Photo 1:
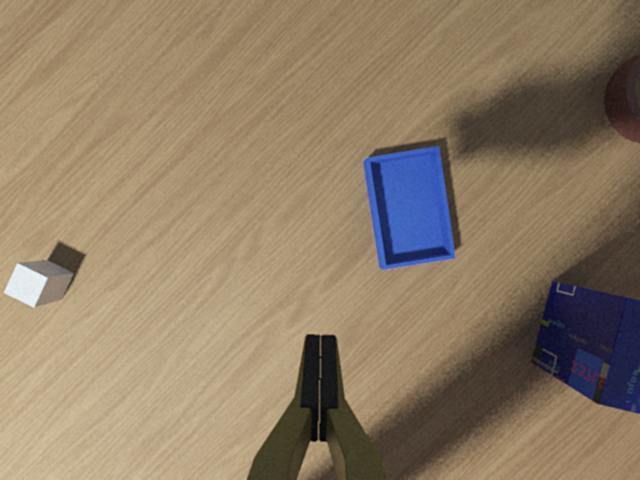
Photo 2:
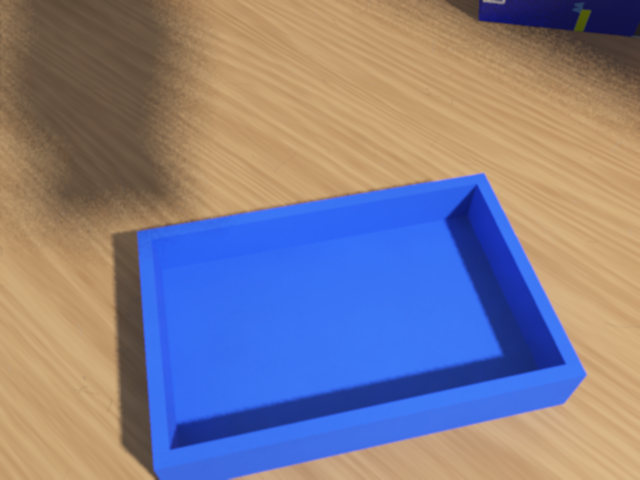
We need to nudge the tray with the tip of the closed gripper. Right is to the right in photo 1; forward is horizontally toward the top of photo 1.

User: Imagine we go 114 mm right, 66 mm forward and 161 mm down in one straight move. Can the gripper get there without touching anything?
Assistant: Yes.
